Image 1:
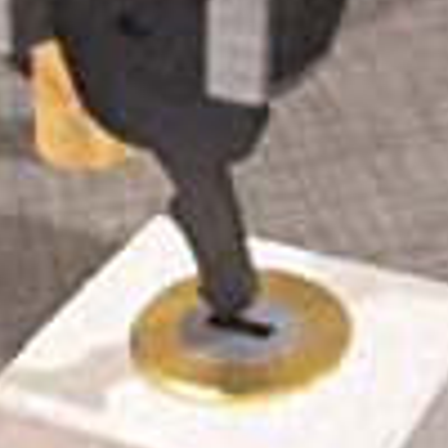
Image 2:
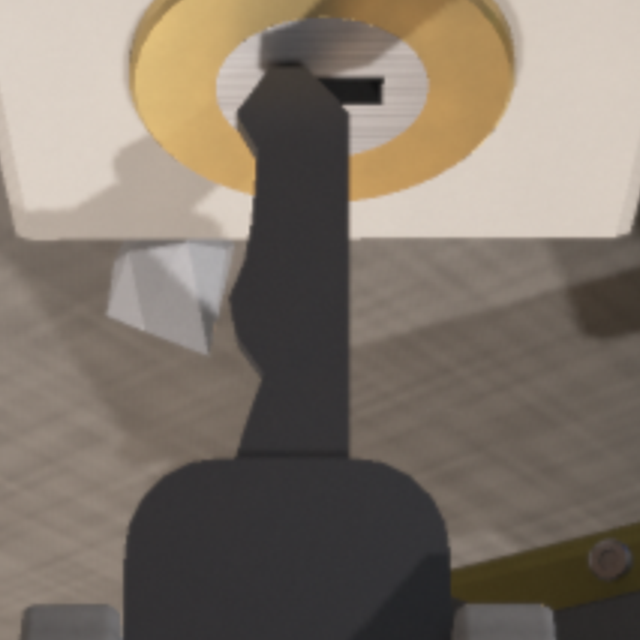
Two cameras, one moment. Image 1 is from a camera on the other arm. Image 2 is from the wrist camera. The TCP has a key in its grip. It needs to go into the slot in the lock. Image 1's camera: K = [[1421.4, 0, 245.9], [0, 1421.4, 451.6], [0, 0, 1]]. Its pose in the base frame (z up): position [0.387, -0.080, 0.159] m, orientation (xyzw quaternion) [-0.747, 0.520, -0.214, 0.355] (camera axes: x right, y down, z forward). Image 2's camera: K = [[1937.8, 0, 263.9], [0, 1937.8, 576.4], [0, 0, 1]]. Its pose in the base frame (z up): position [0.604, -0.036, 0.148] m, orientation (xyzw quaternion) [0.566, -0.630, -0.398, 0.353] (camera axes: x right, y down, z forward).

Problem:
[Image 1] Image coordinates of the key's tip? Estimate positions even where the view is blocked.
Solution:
(230, 308)

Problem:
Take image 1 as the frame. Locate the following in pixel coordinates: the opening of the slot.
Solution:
(239, 325)

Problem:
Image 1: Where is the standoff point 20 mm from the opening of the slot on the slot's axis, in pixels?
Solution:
(229, 167)

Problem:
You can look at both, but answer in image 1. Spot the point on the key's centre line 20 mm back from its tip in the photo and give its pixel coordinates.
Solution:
(194, 182)

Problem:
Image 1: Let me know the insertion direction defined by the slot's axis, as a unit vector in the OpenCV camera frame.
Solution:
[0.05, 0.75, 0.66]

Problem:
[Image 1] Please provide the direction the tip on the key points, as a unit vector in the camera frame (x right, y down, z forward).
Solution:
[0.18, 0.55, 0.81]

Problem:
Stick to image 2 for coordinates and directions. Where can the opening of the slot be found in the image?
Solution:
(321, 90)

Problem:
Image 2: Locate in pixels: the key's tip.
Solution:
(288, 75)

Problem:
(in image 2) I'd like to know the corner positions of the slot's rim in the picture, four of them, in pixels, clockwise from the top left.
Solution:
(259, 76), (384, 76), (382, 103), (260, 104)

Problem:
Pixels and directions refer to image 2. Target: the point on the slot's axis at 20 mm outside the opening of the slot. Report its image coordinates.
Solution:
(324, 354)

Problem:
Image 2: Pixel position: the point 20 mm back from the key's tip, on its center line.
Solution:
(287, 381)

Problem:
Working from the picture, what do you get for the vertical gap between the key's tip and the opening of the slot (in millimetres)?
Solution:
0

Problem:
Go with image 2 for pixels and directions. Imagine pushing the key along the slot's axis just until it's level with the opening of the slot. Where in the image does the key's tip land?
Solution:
(288, 69)

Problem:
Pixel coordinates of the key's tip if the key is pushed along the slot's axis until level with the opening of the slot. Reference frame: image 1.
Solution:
(231, 311)

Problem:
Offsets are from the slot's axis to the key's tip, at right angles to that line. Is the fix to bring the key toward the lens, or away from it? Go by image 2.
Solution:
Away from the lens, 2 mm.

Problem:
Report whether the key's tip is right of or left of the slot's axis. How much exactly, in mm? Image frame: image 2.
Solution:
2 mm left

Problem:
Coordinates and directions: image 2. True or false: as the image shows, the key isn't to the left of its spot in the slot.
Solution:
False

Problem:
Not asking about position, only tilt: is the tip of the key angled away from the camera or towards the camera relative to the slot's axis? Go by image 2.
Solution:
towards

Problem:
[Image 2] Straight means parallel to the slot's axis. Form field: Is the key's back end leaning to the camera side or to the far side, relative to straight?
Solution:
The back end leans 16° to the far side.
